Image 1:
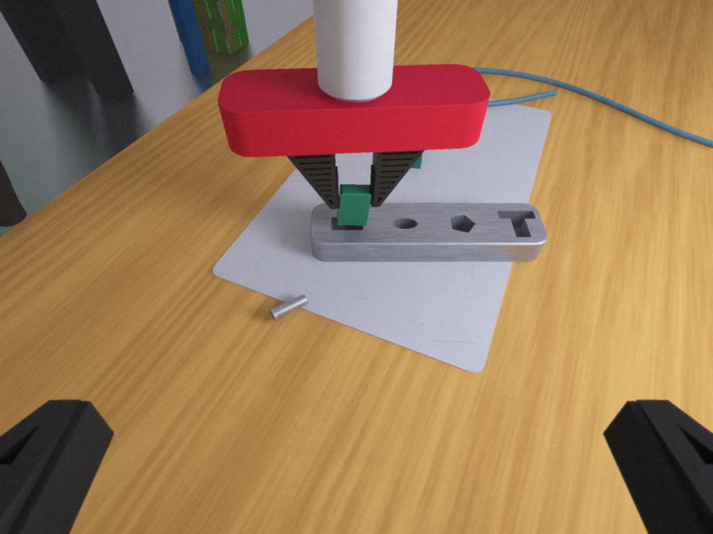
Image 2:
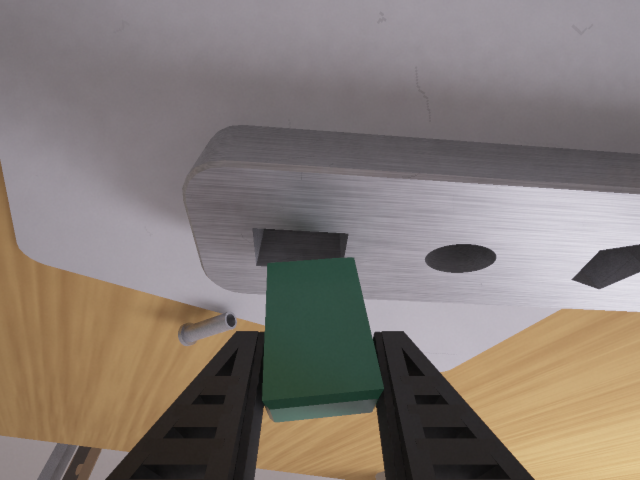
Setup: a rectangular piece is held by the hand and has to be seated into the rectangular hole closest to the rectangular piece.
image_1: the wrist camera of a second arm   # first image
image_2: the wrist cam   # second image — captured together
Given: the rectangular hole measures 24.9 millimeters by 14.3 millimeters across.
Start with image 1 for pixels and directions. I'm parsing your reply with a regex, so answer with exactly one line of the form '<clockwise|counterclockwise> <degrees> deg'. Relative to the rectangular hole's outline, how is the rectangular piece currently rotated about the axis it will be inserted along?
counterclockwise 4 deg
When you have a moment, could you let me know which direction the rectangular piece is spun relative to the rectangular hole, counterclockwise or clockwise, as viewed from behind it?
Counterclockwise
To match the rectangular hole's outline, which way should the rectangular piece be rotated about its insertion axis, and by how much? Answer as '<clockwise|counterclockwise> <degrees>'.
clockwise 4
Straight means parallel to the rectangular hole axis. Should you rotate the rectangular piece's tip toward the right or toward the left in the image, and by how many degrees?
Toward the right, 6°
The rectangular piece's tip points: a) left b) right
a
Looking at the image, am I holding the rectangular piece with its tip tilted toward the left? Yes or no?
Yes
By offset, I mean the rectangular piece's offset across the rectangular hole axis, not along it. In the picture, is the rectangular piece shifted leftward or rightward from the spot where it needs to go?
It's shifted rightward.
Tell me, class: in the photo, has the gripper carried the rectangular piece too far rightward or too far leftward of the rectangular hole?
It has carried it too far rightward.
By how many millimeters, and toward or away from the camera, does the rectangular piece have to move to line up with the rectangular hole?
2.3 mm away from the camera.
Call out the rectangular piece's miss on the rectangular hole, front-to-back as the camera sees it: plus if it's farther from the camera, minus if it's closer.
-2.3 mm
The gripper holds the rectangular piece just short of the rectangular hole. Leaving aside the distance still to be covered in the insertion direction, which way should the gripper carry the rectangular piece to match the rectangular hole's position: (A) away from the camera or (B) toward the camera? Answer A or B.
A
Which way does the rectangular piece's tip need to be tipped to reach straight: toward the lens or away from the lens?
Toward the lens, by 3°.
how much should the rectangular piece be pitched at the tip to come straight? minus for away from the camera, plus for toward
+3°
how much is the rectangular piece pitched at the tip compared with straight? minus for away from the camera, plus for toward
-3°
